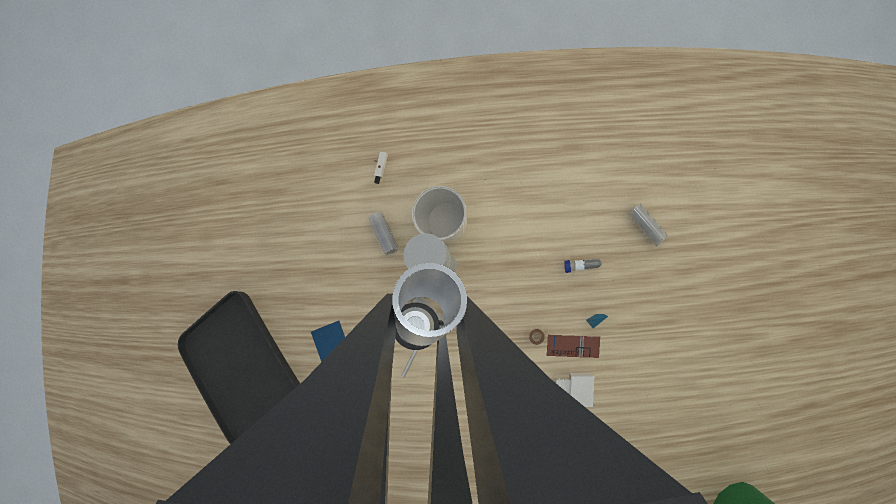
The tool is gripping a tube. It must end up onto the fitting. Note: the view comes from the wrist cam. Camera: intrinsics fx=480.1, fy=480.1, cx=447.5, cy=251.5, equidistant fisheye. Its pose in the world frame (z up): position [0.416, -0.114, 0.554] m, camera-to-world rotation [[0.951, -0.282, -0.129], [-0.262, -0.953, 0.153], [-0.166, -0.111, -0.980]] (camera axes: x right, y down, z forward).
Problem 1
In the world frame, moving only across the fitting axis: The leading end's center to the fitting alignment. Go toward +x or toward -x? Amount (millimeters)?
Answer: -x, 3.2 mm

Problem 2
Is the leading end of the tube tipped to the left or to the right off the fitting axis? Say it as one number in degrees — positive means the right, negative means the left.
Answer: -3

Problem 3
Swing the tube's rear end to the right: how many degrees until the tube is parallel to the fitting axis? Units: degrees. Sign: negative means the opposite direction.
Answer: -3

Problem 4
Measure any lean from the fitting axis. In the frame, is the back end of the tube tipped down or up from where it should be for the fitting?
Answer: up

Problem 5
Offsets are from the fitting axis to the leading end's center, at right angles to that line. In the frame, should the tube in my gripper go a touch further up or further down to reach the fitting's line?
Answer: down

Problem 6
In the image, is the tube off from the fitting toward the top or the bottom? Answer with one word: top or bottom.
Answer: top

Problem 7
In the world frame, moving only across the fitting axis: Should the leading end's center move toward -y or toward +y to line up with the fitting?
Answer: -y

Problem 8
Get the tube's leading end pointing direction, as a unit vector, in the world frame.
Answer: [-0.28, -0.05, -0.96]

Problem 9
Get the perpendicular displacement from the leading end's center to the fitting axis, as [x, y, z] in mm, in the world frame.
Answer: [-3.2, -1.1, 0.7]

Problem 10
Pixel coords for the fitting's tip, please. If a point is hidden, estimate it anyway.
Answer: [415, 325]

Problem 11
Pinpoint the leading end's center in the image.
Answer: [421, 318]

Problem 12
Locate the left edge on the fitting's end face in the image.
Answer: [400, 325]

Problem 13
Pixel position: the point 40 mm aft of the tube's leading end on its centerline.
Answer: [427, 304]

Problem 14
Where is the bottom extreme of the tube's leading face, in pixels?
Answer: [421, 345]

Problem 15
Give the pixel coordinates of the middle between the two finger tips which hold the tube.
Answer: [425, 313]

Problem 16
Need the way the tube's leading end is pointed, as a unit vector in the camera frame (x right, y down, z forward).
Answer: [-0.10, 0.24, 0.97]

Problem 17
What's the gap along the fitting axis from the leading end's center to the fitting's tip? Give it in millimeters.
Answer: Can't tell exactly when looking along the axis: roughly 22 to 44 mm. A look from the side would settle it.

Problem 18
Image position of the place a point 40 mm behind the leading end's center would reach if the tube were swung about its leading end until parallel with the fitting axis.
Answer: [421, 314]

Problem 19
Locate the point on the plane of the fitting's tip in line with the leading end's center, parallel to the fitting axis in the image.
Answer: [422, 321]

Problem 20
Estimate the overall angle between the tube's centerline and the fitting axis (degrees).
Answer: 5°
